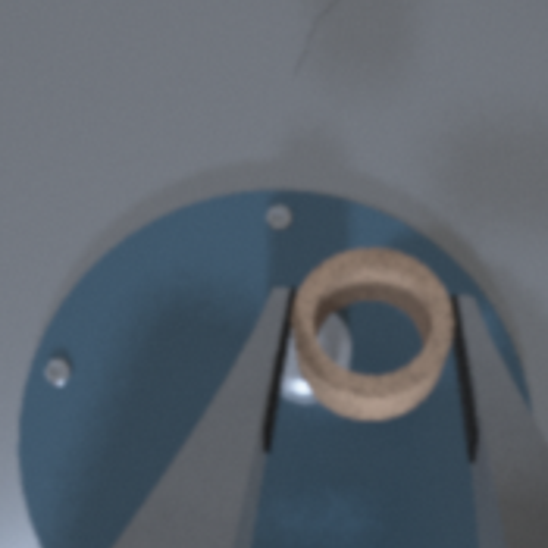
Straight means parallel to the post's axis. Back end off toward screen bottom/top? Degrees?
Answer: Toward screen top, 9°
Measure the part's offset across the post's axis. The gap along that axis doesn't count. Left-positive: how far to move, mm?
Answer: 12.3 mm
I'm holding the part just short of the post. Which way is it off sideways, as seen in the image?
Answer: Right.
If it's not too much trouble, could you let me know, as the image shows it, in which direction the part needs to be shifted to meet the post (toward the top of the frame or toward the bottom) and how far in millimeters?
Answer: Toward the top of the frame, 3.8 mm
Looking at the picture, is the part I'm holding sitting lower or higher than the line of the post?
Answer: lower
